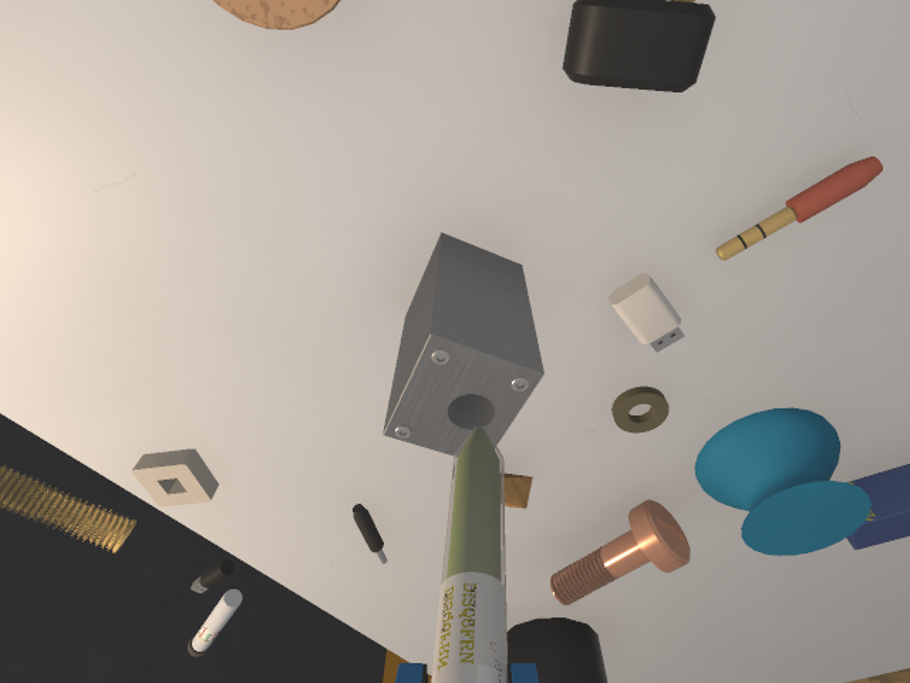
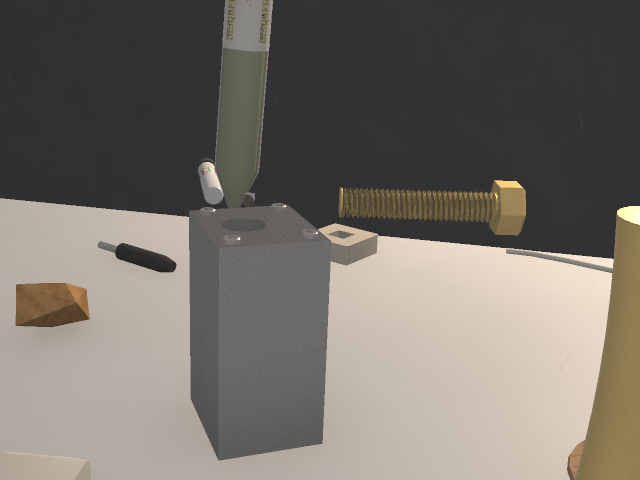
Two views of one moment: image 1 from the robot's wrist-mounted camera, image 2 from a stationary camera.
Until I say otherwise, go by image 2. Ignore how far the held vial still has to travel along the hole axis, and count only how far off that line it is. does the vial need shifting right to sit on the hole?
yes
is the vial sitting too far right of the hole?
no
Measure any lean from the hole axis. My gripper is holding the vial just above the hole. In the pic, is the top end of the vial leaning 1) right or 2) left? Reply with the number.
1
